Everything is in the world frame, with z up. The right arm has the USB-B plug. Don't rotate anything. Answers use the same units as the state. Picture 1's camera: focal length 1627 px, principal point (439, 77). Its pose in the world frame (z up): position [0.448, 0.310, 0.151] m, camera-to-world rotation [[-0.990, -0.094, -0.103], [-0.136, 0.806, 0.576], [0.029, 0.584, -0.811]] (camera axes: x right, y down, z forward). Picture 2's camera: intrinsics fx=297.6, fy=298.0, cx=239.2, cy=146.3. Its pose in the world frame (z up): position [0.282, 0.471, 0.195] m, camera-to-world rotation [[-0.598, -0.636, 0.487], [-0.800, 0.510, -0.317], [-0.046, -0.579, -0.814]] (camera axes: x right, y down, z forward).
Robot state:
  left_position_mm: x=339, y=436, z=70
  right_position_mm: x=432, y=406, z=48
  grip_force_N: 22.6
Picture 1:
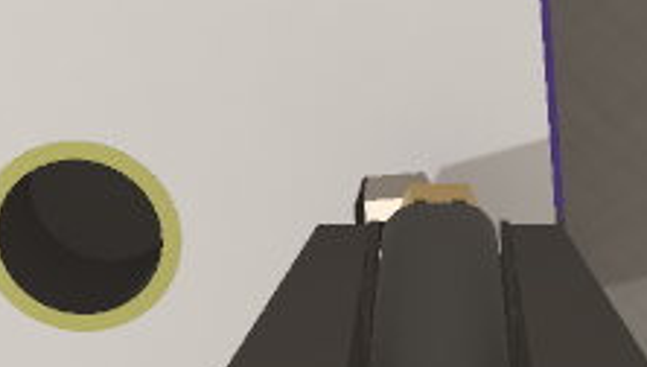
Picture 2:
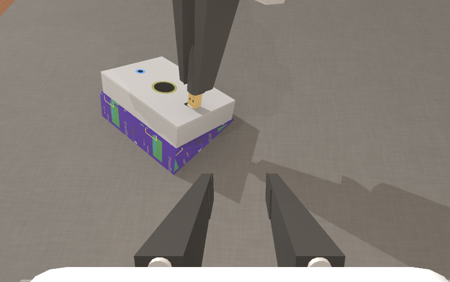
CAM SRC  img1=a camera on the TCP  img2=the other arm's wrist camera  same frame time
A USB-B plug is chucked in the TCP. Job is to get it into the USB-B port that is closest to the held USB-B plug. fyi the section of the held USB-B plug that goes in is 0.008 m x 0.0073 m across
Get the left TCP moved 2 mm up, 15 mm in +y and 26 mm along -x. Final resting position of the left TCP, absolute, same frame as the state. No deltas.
x=313, y=451, z=72
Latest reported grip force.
22.6 N
